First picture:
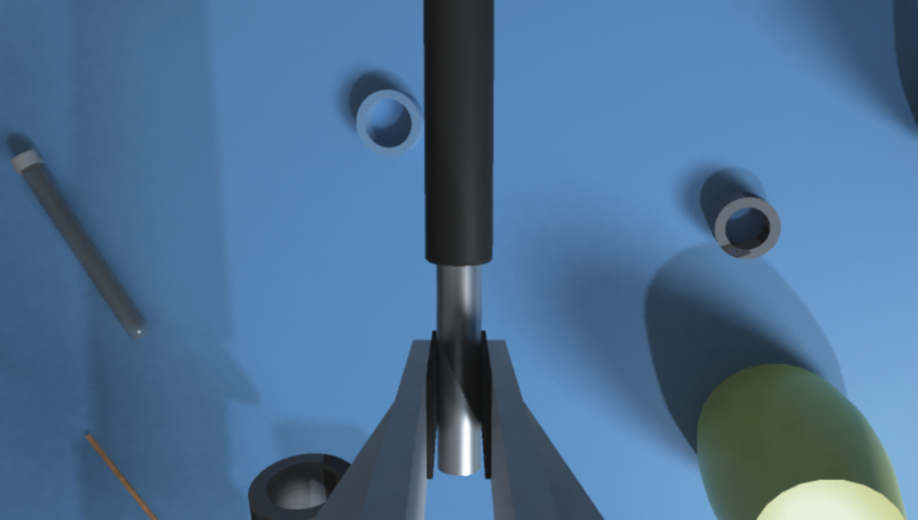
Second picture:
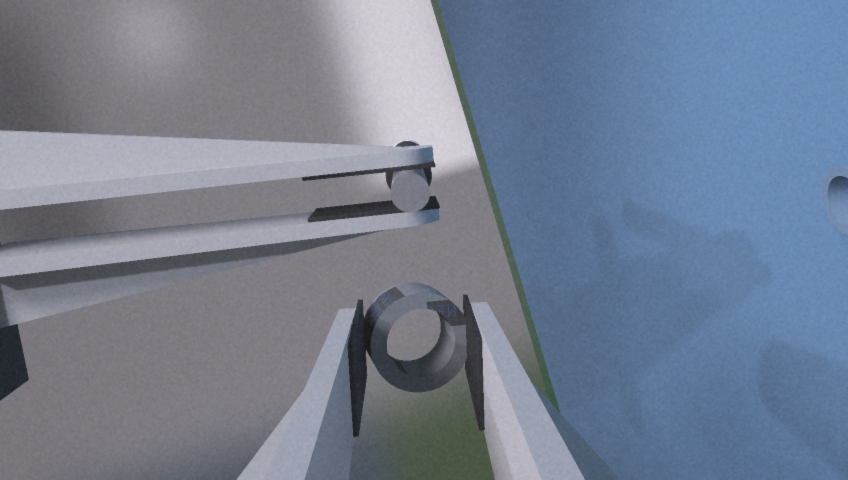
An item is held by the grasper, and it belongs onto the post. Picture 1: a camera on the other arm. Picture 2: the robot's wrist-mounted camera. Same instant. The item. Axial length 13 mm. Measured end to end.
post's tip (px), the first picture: (459,466)
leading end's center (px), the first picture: (304,484)
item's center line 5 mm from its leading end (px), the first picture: (306,504)
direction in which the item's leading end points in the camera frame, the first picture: [-0.02, -0.93, -0.36]
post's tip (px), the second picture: (410,192)
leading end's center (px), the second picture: (409,328)
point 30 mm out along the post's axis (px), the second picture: (411,210)
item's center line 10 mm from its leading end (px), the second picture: (418,339)
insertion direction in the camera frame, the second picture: [-0.03, -0.18, 0.98]
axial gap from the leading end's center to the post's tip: 2 mm
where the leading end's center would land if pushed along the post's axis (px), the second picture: (409,325)
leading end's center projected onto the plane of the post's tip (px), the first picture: (303,473)
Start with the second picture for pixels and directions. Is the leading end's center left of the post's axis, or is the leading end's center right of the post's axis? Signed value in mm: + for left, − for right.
0
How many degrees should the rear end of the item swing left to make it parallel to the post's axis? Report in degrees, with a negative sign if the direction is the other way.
12
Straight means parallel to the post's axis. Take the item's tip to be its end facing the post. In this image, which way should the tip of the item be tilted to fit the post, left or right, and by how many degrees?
Right, 12 degrees
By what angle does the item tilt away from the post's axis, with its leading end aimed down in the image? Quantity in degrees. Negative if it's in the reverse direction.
2
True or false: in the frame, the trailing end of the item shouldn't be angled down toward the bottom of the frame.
False
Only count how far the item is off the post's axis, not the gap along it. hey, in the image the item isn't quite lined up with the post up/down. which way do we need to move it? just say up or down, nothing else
up
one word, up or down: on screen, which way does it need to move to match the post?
up
